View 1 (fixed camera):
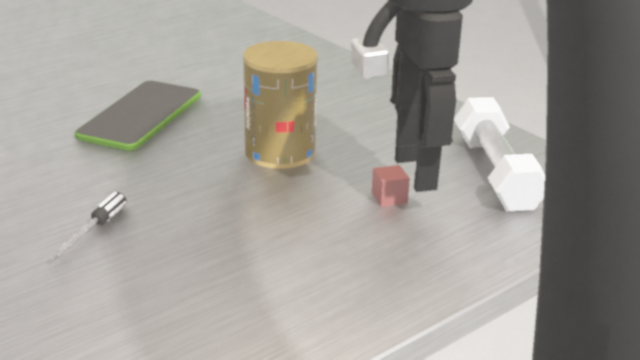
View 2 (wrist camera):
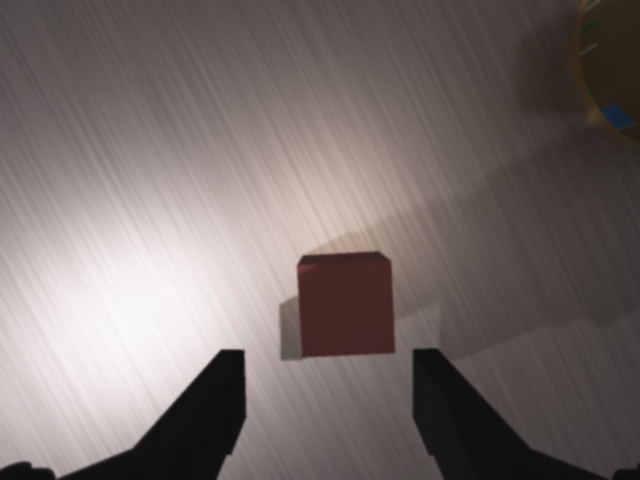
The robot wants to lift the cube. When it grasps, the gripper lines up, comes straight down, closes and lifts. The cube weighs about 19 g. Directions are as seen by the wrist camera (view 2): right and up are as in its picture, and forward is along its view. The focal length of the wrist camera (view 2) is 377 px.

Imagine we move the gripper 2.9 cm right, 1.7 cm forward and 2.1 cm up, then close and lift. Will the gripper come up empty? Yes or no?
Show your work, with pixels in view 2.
Open fingertips: [339, 303] and [484, 302]
Their height above the table: 0.7 cm
Way in: a finger hits the cube at [339, 353].
Answer: Yes

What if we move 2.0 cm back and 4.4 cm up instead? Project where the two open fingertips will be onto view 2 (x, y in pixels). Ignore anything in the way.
[229, 236] and [432, 234]

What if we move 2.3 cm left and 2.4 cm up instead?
[170, 303] and [336, 301]

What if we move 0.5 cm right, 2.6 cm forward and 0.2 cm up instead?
[272, 350] and [408, 350]

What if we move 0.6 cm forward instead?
[249, 375] and [407, 375]
